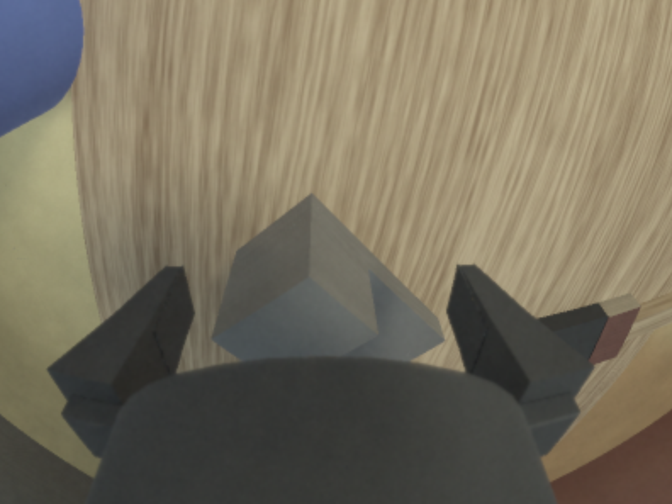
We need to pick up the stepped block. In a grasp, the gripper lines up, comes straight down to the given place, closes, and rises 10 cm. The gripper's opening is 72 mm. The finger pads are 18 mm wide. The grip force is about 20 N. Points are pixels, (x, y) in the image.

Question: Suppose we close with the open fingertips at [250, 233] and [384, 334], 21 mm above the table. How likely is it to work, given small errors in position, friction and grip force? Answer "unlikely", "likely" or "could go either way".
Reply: likely
